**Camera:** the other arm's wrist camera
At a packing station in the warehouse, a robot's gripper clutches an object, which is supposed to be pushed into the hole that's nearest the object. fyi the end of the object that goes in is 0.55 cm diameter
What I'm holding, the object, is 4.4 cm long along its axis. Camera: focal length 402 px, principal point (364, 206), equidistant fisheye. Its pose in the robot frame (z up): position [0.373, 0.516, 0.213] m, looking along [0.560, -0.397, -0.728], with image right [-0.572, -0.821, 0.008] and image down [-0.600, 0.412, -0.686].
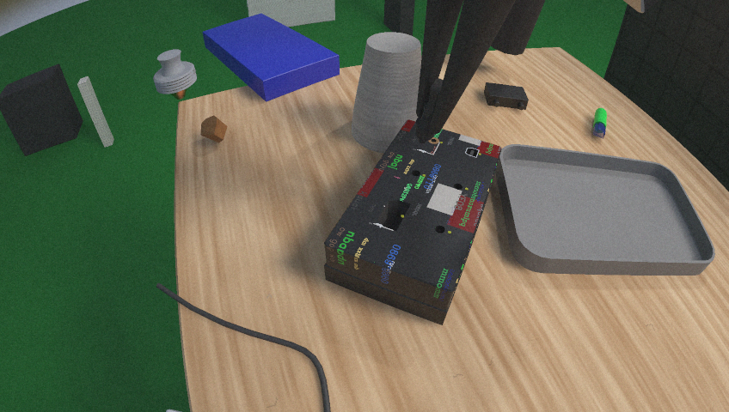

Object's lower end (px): (421, 140)
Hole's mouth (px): (415, 173)
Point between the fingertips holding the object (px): (427, 124)
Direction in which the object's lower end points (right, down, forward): [-0.11, 0.57, 0.81]
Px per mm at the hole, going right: 1.5
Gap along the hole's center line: 25.2 mm
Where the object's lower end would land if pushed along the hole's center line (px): (418, 170)
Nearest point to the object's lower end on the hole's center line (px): (419, 142)
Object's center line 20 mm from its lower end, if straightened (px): (425, 113)
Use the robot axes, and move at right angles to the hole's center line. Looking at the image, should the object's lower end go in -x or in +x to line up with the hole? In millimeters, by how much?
-x, 1.0 mm
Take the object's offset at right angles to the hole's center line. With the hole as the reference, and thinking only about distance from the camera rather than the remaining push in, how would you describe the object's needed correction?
Closer to the camera
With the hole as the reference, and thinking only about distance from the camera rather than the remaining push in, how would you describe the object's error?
Further from the camera than the target
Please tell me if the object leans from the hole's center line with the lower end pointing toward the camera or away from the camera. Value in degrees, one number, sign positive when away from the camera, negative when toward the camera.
7
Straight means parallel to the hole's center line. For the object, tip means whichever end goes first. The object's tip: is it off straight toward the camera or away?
Away, by 7°.
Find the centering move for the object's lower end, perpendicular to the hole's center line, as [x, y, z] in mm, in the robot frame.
[-1.0, 2.8, 0.0]
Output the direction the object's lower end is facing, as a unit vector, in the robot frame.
[0.18, 0.01, -0.98]
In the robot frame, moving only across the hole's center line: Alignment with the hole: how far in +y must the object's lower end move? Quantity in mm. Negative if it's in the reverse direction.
2.8
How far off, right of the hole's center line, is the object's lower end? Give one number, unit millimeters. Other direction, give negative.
1.2
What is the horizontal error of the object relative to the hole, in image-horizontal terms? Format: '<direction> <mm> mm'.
right 1.2 mm
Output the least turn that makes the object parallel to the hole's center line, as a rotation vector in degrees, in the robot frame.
[0, 10, 0]
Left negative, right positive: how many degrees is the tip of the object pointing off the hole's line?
-7°
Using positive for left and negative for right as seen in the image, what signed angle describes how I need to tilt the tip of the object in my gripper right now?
-7°
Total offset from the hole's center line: 3.0 mm
